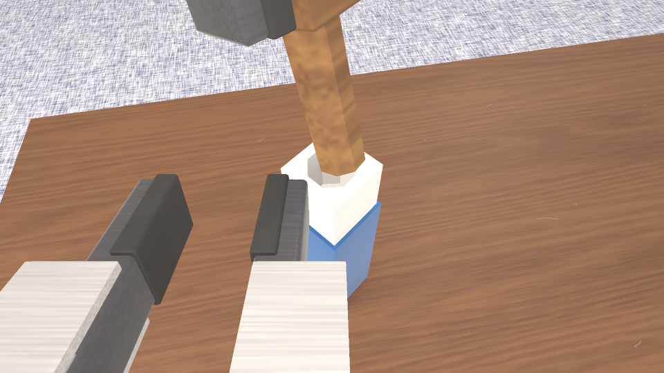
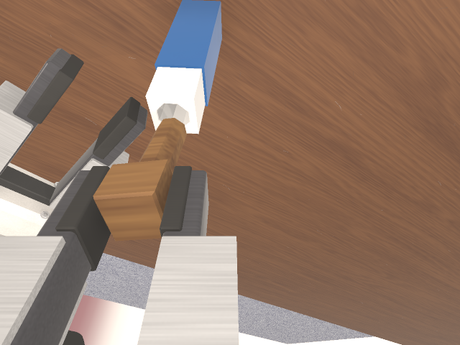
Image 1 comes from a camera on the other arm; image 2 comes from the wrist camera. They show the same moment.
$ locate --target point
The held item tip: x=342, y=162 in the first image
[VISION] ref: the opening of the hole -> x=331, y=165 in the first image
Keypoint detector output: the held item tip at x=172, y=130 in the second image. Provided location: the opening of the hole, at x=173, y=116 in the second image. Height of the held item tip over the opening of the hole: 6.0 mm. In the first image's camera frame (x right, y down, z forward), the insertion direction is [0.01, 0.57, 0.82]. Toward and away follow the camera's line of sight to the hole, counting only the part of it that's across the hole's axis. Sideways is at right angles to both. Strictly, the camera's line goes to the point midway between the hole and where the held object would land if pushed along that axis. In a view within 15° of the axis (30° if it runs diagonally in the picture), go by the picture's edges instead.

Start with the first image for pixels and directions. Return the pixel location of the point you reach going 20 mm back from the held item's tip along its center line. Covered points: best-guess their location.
x=330, y=110
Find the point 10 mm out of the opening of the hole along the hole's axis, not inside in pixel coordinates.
x=331, y=147
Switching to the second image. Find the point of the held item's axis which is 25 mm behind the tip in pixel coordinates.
x=162, y=153
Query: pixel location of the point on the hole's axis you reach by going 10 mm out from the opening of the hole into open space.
x=169, y=129
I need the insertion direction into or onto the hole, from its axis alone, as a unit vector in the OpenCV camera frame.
[0.09, -0.79, 0.60]
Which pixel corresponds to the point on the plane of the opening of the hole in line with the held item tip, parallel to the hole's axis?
x=174, y=122
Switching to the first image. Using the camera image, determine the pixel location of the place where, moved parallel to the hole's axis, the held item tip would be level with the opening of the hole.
x=341, y=172
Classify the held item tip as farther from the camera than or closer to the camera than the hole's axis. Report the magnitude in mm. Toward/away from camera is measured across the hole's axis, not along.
2.9 mm closer
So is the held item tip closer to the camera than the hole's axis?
yes
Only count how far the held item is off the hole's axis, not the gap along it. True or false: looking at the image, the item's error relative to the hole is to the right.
True
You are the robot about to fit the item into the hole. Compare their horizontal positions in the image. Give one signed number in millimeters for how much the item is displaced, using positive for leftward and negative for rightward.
-3.5 mm
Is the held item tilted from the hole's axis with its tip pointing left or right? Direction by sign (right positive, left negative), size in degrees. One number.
+11
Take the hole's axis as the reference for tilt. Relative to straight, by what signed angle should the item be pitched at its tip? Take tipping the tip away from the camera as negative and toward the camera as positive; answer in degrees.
-14°
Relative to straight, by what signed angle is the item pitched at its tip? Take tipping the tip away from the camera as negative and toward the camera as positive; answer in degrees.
+14°
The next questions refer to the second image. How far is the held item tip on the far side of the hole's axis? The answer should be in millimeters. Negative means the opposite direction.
+4.2
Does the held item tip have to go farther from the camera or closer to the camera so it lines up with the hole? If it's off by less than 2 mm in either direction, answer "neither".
closer
